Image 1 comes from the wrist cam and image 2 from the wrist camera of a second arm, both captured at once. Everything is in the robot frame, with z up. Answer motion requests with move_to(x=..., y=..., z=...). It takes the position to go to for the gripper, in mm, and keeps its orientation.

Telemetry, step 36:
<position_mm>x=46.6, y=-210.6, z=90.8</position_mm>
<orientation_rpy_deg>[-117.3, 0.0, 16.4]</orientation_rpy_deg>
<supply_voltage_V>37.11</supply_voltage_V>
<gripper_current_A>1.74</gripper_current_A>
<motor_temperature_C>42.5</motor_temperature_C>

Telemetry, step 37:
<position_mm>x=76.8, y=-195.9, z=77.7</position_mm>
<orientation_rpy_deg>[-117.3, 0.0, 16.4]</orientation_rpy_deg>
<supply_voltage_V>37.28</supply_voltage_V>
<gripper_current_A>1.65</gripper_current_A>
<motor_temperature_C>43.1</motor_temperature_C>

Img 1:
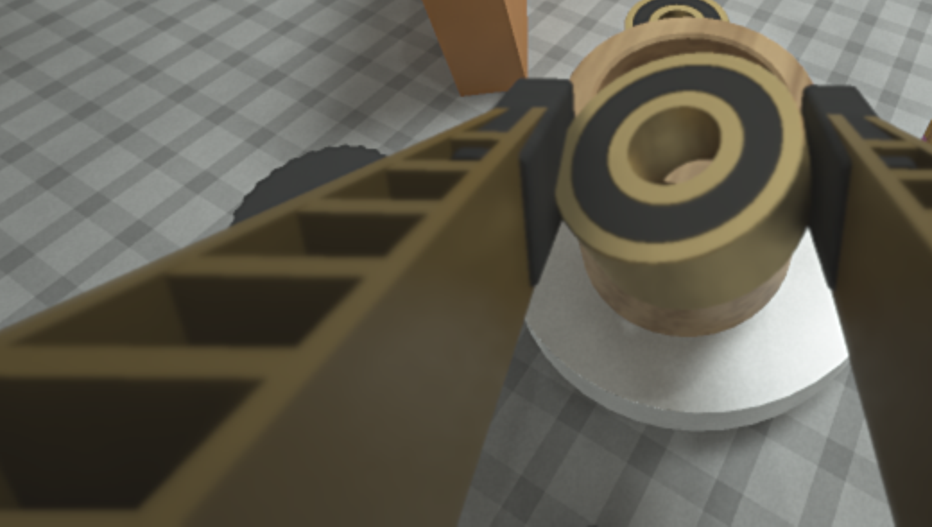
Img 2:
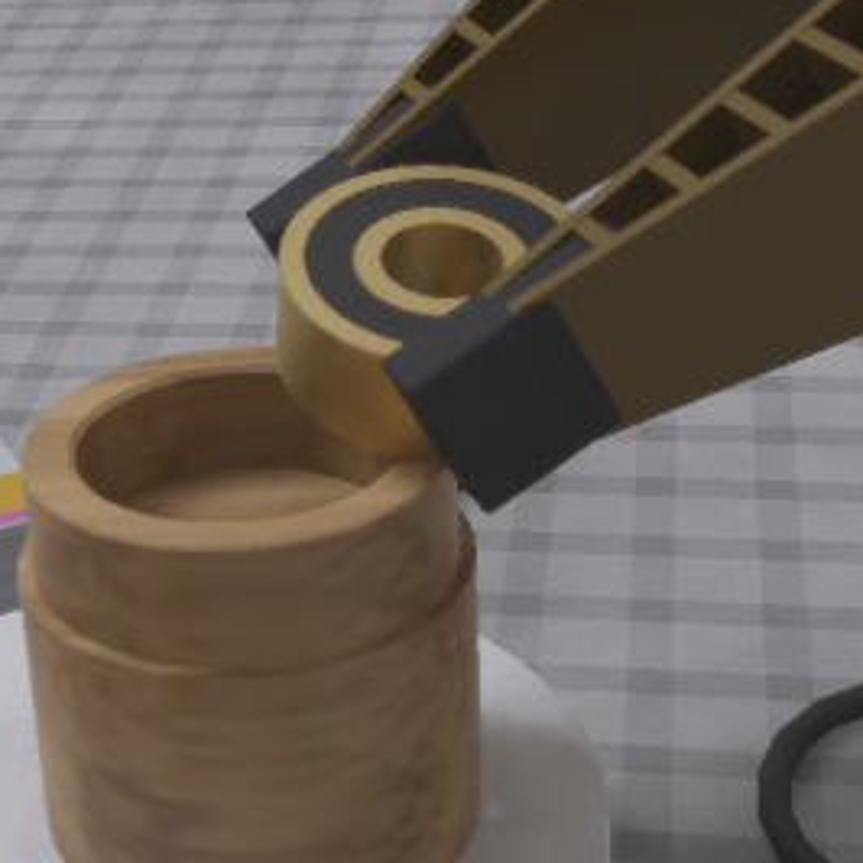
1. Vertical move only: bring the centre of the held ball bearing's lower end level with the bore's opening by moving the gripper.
move_to(x=76.8, y=-195.9, z=72.3)
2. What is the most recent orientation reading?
[-117.3, 0.0, 16.4]
